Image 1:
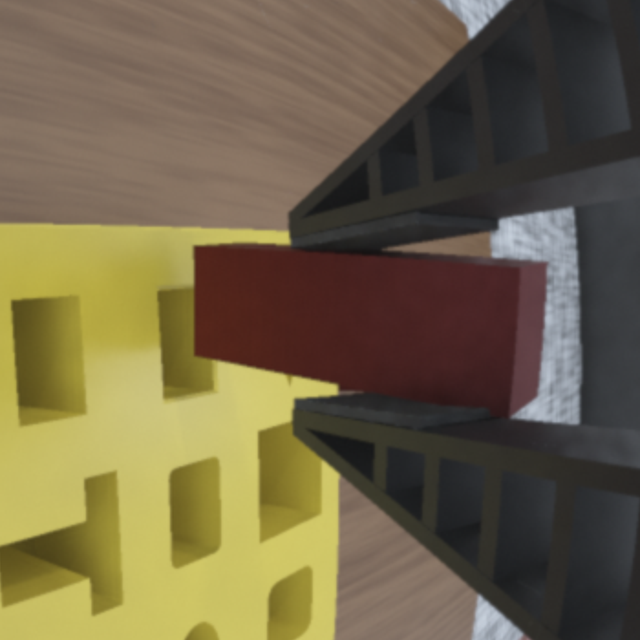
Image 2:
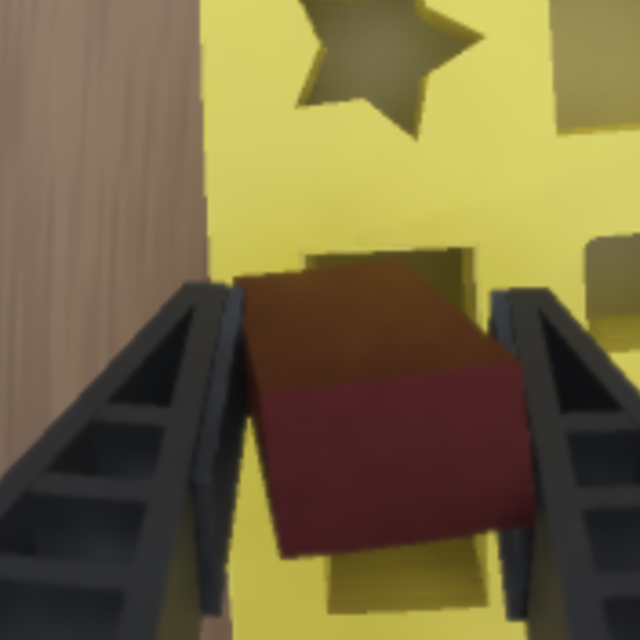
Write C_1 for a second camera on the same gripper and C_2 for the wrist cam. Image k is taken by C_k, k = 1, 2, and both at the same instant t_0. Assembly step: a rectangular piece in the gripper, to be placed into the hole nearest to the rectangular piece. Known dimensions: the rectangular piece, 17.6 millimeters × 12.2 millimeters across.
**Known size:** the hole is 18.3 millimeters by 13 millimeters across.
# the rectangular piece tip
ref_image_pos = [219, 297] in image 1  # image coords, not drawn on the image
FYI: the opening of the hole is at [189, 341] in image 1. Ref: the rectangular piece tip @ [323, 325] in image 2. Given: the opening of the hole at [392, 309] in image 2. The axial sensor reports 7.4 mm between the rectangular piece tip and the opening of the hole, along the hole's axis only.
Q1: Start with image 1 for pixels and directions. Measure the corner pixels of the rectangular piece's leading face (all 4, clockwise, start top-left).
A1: [193, 245], [243, 241], [242, 345], [193, 356]
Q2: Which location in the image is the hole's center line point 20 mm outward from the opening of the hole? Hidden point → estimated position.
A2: [285, 341]
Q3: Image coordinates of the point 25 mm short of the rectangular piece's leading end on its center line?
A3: [350, 313]
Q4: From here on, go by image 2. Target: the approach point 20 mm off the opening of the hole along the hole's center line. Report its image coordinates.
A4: [395, 341]
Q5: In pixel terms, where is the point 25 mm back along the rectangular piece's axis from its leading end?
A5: [352, 377]
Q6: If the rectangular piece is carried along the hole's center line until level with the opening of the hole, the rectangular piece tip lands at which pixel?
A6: [325, 314]
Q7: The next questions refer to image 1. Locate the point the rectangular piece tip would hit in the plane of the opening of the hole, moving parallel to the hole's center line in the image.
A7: [185, 299]
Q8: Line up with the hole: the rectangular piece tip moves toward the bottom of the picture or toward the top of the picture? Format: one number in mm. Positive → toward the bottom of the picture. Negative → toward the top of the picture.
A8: +7.2
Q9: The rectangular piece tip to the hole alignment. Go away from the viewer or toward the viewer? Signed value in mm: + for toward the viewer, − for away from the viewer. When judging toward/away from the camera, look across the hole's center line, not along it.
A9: -0.6
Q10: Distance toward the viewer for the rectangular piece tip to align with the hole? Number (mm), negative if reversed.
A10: -0.6
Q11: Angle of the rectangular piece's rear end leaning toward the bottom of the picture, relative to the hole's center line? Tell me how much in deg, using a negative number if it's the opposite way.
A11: +7.6
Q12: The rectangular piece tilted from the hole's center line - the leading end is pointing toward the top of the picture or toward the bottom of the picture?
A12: up
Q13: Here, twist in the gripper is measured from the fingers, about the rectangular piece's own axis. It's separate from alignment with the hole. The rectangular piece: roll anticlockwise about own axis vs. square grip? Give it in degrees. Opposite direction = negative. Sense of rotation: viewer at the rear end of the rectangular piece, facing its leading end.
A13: +6.4
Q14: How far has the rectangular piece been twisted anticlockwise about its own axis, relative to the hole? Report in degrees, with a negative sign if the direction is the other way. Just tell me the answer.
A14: +3.0
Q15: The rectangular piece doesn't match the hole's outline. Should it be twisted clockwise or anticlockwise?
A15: clockwise
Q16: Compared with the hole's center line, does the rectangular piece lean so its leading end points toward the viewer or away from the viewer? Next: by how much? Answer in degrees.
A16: 1.2° away
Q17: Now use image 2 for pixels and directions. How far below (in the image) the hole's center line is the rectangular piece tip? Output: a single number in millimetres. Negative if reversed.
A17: +0.6
